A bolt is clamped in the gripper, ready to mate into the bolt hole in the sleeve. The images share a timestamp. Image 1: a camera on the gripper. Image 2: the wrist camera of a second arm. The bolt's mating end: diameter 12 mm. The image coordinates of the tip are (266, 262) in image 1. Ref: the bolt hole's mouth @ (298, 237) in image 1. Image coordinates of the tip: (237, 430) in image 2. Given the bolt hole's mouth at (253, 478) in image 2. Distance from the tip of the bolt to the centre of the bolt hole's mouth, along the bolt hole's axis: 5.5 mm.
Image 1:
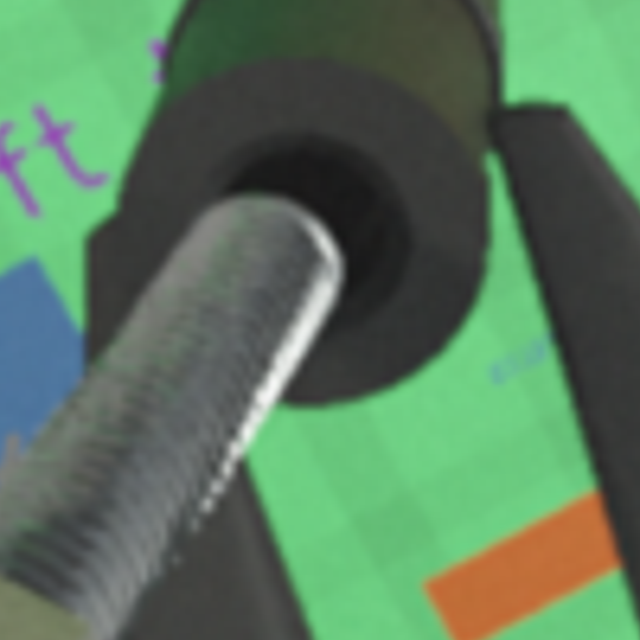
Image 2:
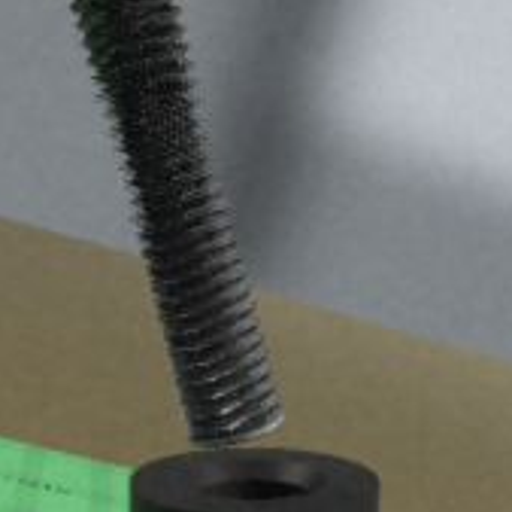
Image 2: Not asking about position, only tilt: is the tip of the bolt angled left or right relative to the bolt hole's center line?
Right
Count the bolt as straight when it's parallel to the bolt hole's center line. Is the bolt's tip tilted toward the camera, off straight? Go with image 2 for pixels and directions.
No.
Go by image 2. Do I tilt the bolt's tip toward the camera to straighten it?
Yes.
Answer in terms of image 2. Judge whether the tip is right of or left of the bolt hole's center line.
Left
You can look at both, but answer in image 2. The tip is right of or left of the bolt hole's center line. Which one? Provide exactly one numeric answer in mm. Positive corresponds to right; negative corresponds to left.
-2.0
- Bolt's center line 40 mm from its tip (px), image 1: (68, 549)
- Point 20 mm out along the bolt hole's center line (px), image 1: (278, 336)
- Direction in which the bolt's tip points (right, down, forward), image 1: [0.42, -0.42, 0.80]
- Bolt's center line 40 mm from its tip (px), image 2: (146, 85)
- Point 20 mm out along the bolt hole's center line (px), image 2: (254, 307)
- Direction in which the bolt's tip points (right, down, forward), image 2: [0.24, 0.95, 0.21]
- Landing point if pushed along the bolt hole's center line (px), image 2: (237, 476)
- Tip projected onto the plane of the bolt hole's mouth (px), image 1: (272, 237)
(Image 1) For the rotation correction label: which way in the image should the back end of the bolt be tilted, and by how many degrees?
Right, 11°
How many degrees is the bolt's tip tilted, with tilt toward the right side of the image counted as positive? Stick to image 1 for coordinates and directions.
11°
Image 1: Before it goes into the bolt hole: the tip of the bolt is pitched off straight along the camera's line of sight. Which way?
Toward the lens
